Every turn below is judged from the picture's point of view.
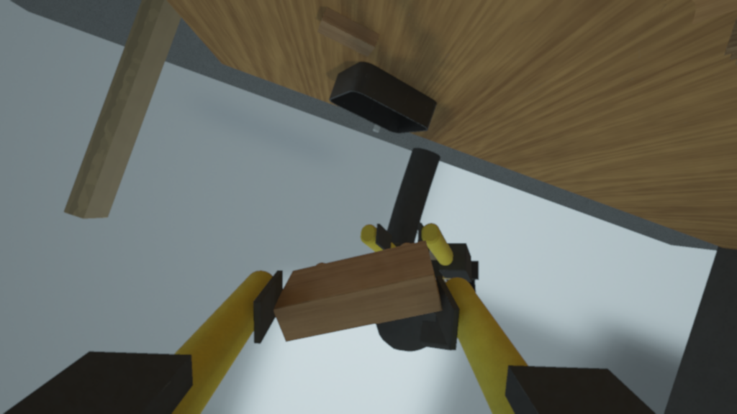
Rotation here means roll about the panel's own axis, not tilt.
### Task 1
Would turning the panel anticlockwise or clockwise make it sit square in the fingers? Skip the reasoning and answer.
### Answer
clockwise
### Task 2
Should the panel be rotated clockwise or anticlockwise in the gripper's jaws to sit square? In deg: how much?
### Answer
17.5° clockwise
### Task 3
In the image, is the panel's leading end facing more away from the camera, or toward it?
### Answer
away
